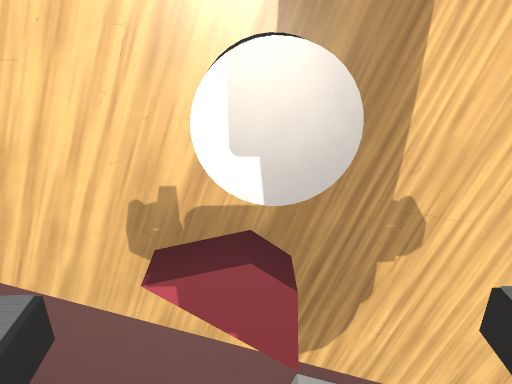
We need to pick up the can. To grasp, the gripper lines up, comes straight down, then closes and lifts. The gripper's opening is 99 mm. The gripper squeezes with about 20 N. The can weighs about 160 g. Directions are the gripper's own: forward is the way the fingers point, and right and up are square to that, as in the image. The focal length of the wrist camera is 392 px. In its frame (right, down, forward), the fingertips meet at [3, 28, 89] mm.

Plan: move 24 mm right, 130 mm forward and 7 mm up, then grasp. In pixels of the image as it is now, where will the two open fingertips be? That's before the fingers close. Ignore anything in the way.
[206, 129] and [395, 127]

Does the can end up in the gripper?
No.

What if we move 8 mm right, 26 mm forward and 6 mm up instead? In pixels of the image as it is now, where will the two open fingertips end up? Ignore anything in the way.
[116, 232] and [466, 227]

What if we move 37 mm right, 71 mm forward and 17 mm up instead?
[225, 145] and [487, 142]

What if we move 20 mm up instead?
[28, 240] and [506, 233]

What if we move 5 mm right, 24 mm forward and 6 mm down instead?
[110, 274] and [451, 268]

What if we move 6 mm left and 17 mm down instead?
[42, 373] and [445, 364]

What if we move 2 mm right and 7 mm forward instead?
[71, 296] and [476, 289]
